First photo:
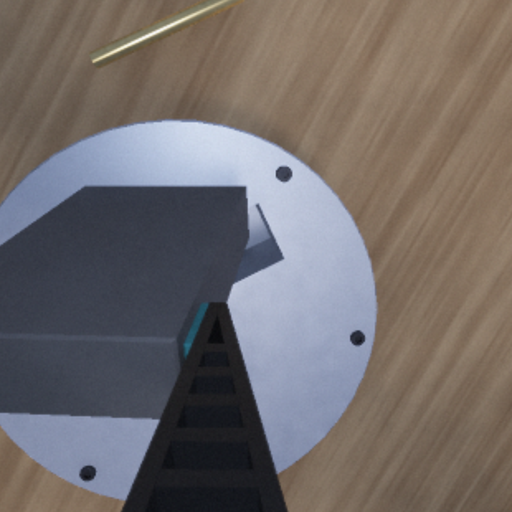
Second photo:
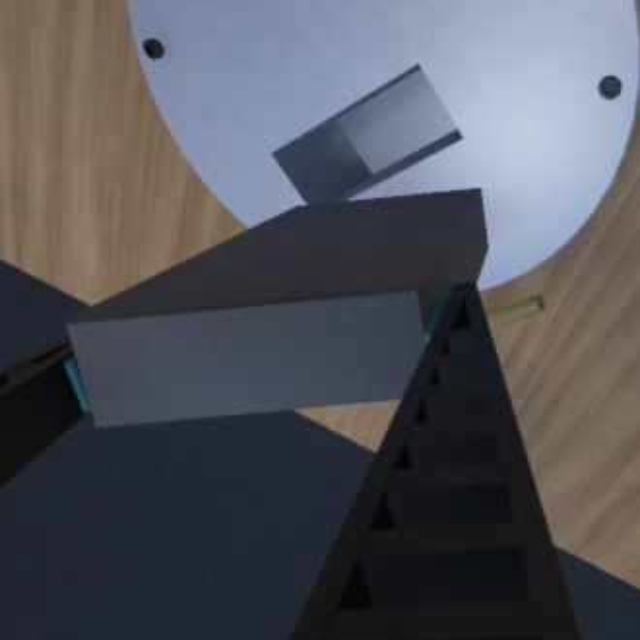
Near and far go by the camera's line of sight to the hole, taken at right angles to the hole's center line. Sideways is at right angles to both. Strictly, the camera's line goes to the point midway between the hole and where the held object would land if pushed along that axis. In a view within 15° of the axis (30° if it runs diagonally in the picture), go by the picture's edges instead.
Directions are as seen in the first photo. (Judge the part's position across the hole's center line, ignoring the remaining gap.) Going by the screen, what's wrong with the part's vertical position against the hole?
It's high
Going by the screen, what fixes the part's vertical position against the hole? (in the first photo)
Bring it lower
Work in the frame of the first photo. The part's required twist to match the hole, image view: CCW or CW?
CCW
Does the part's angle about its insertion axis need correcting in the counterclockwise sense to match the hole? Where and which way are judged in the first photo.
Yes.
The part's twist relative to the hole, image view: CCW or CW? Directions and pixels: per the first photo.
CW
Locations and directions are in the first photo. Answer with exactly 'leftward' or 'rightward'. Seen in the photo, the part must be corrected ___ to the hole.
rightward
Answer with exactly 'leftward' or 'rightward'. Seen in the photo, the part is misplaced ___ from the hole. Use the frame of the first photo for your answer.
leftward
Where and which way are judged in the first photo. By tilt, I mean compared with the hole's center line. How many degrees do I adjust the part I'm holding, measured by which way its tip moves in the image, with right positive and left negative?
-13.4°
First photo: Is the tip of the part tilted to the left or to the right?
The tip is tilted to the right.
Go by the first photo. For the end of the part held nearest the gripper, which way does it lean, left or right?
left
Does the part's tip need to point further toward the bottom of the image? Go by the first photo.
Yes
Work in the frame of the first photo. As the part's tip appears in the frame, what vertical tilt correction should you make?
Tip tilted down
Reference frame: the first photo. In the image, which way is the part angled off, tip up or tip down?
Tip up
